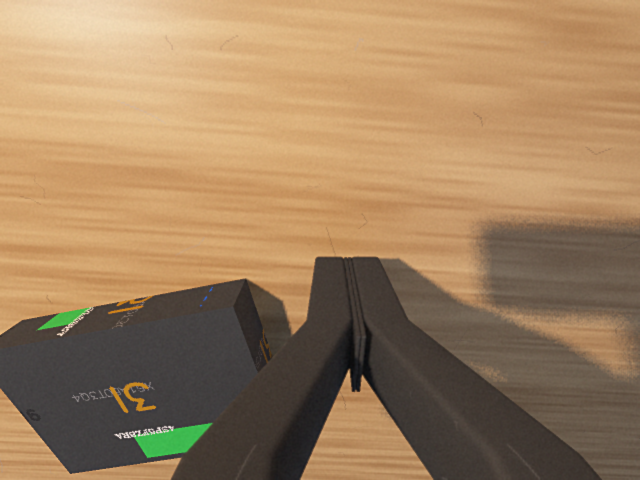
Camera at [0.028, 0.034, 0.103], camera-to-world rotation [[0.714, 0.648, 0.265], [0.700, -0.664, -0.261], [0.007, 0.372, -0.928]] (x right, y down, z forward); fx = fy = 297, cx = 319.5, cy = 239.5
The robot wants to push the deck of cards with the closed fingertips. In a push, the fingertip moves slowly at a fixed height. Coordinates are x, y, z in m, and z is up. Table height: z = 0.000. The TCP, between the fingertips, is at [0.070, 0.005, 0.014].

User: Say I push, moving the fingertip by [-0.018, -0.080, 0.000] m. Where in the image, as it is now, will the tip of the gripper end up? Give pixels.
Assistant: [170, 379]

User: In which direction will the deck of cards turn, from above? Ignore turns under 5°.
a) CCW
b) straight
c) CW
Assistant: b

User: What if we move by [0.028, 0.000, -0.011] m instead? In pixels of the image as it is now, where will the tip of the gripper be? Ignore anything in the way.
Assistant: [392, 309]

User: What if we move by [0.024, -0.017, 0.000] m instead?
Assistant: [357, 347]
